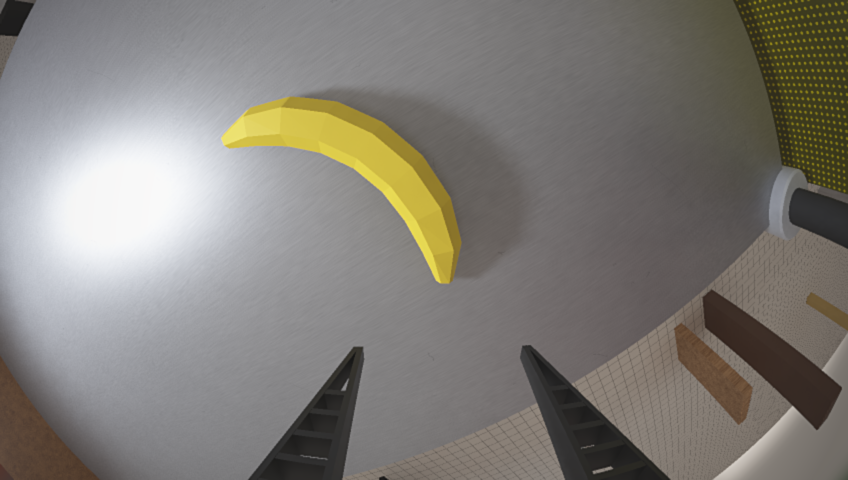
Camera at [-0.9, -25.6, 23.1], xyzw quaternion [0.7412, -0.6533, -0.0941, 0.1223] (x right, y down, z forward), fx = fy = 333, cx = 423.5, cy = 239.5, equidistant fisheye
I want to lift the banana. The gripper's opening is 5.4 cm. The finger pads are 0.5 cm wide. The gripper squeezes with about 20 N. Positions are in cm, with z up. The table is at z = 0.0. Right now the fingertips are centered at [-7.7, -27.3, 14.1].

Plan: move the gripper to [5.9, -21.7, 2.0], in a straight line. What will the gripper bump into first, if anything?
Nothing
